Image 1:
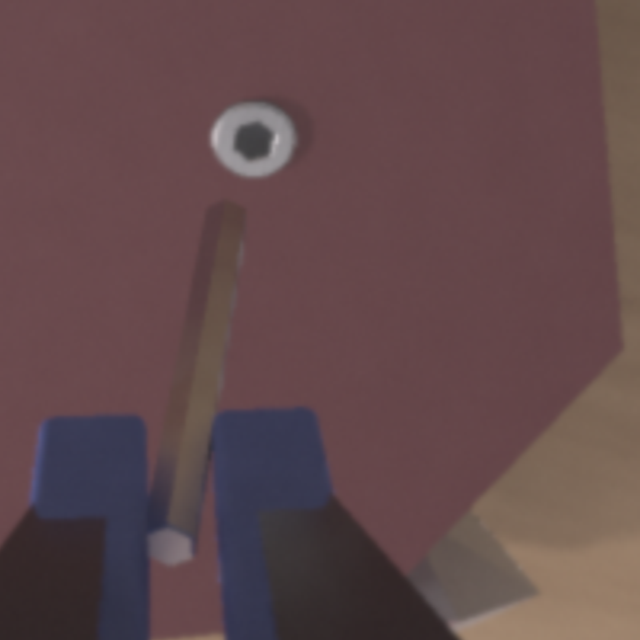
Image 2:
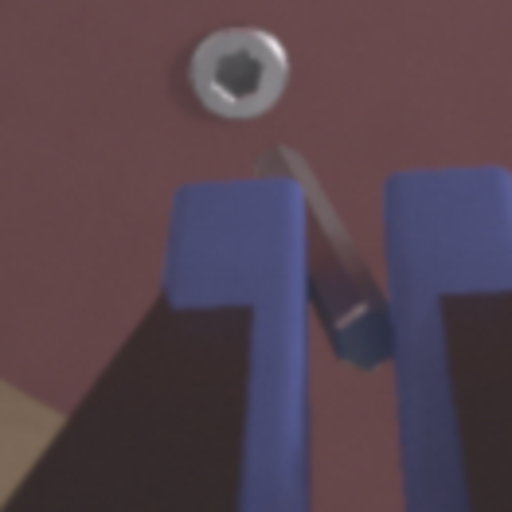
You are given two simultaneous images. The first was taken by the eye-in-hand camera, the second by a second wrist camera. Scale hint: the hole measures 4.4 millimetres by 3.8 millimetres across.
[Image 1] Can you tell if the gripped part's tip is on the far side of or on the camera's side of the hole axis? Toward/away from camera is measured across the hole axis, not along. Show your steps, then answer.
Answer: Image 1: tip at (226, 216), hole at (254, 141)
Image 2: tip at (278, 169), hole at (238, 75)
Let g be the gap along the axis, d the offset away from image 1's camera, and s the offset to the right in image 1
s ≈ -2.5 mm
In image 1 it looks 6.5 mm out along the axis: 0.41 g + 0.91 d + 0.02 s = 6.5
In image 2 it looks 7.1 mm out along the axis: 0.33 g - 0.94 d - 0.03 s = 7.1
Solving: g = 18.3 mm, d = -1.0 mm
So: camera's side
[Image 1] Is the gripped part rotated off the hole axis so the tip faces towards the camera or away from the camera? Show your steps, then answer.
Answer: Tip at (226, 216)
30 mm back along its center line: (184, 456)
If it were straight, that would be at (221, 410)
The difference has a component of 50.1 px away from the camera
At about 11.95 px/mm, that's 50.1 / 11.95 = 4.2 mm
Its tail end leans asin(4.2 / 30) = 8° that way, so its tip points towards the camera
So: towards
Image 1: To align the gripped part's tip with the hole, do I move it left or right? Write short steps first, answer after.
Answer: Tip at (226, 216), hole at (254, 141)
Gap along the axis ≈ 18.2 mm
Pushed straight in, it lands at (229, 132)
Its miss has a component of 25.1 px left
Scale that way ≈ 10.16 px/mm
Offset = 25.1 / 10.16 = 2.5 mm
So: right
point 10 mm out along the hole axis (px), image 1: (254, 186)
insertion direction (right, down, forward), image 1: [0.05, -0.38, 0.92]
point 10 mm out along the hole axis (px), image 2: (241, 118)
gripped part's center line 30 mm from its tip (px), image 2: (342, 292)
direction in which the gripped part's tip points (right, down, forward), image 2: [-0.15, -0.04, 0.99]
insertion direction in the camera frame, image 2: [-0.07, -0.18, 0.98]
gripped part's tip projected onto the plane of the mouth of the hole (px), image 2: (268, 85)
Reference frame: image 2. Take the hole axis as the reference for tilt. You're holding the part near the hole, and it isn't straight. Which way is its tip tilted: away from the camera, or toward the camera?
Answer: away
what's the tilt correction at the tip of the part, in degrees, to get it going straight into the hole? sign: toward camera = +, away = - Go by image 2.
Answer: +8°
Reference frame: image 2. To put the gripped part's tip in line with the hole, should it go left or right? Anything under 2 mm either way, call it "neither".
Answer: left
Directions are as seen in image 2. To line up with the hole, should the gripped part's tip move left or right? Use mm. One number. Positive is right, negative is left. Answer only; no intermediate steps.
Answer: -2.4
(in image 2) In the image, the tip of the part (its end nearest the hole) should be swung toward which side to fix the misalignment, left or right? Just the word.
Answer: right
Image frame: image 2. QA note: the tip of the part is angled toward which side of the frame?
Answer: Left
